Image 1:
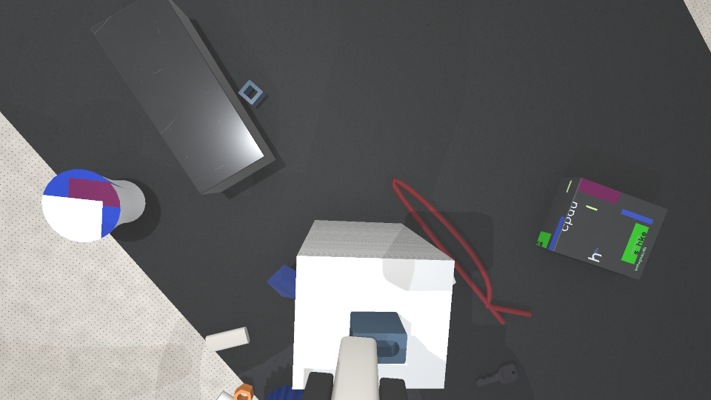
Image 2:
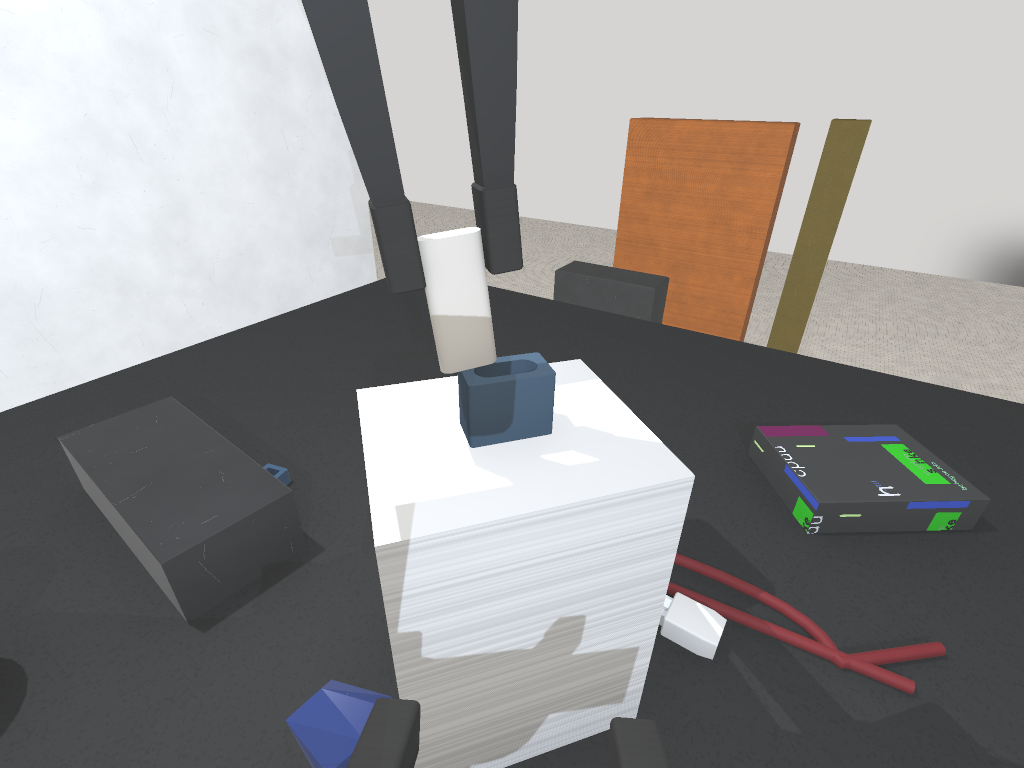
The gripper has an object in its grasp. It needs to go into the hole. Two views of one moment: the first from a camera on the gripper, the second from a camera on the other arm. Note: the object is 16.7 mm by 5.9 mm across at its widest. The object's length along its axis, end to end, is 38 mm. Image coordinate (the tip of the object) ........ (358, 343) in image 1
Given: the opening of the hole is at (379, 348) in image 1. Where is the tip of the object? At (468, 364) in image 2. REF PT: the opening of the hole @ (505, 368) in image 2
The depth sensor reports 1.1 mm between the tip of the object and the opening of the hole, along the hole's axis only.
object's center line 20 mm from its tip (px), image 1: (356, 374)
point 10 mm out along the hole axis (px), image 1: (383, 363)
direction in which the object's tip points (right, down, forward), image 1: [0.05, -0.08, 1.00]
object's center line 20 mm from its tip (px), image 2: (458, 299)
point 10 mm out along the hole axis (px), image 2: (506, 336)
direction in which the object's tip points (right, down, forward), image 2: [0.09, 0.85, 0.52]
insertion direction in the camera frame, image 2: [-0.02, 0.87, 0.49]
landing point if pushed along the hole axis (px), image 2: (468, 367)
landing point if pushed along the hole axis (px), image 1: (358, 341)
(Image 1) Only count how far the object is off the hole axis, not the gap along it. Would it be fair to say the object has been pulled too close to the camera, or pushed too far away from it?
pulled
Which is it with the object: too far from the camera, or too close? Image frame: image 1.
Too close to the camera, 5.7 mm.
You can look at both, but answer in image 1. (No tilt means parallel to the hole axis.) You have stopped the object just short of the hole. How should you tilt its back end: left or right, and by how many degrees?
Right, 6.5°
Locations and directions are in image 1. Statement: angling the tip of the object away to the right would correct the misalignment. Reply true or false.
false
